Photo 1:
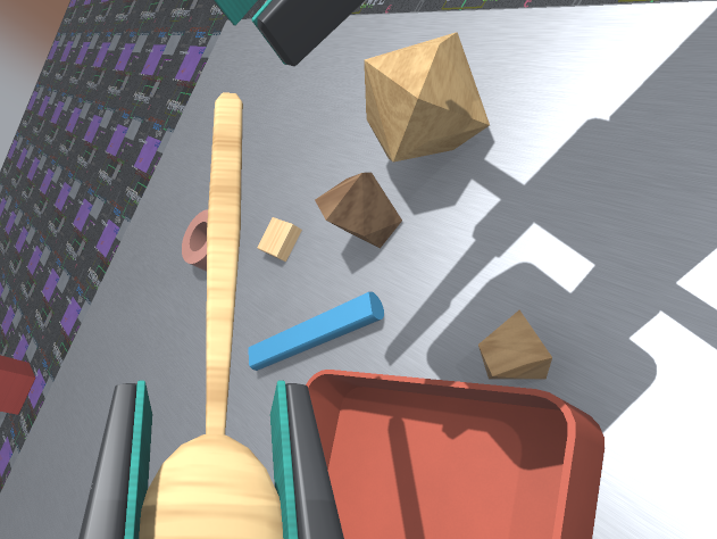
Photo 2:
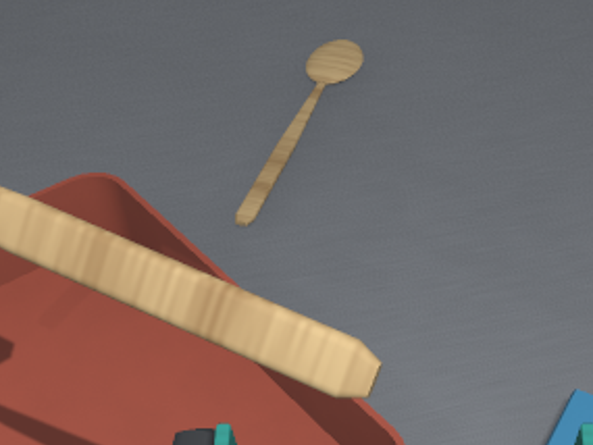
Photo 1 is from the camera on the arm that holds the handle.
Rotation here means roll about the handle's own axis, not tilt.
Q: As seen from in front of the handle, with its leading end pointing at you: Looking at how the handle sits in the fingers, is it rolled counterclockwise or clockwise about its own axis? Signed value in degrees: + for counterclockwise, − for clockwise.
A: +1

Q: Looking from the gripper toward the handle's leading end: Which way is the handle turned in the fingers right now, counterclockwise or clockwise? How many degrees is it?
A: 1° clockwise

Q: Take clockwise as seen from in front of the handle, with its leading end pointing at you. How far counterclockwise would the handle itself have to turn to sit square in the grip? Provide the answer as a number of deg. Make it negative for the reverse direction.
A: -1
